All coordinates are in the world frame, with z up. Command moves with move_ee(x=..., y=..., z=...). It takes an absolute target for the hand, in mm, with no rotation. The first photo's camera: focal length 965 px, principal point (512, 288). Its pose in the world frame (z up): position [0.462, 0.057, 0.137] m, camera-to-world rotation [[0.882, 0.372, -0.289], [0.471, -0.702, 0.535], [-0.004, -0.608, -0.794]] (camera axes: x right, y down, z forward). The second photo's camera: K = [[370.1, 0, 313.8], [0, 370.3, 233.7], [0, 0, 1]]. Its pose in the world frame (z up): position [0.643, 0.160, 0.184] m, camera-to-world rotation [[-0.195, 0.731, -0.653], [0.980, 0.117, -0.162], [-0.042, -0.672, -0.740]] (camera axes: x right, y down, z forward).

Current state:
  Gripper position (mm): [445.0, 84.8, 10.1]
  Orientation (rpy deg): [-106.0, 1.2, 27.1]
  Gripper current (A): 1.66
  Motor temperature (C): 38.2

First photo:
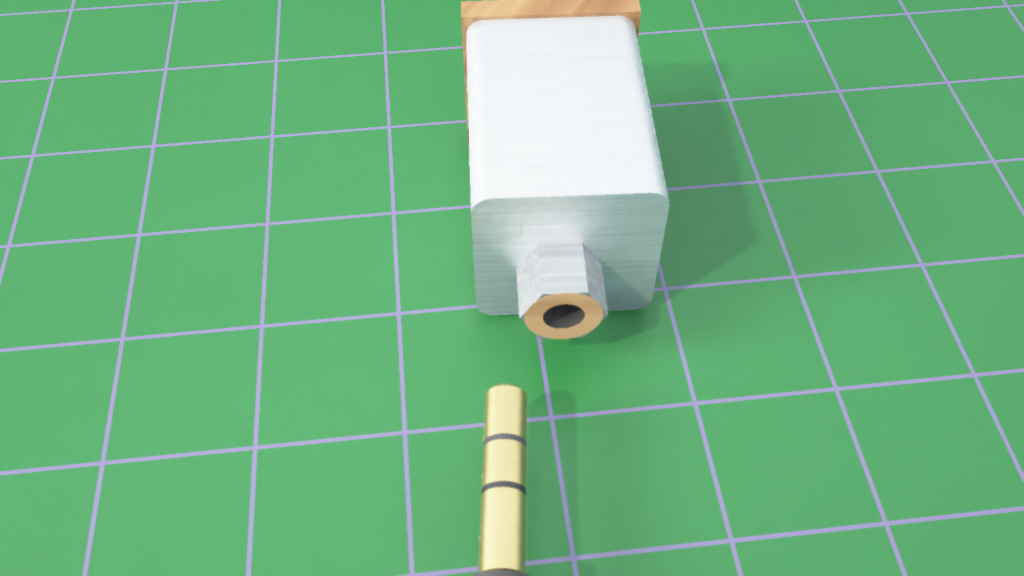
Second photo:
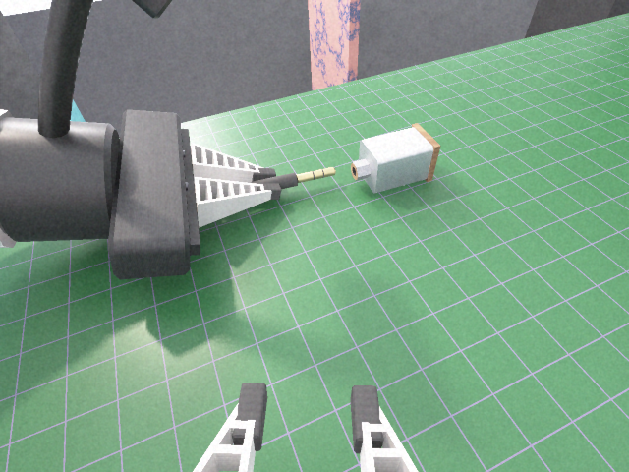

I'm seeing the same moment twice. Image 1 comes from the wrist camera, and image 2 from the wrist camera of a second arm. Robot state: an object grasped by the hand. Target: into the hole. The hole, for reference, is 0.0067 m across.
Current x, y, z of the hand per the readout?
[445.0, 84.8, 10.1]
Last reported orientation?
[-106.0, 1.2, 27.1]
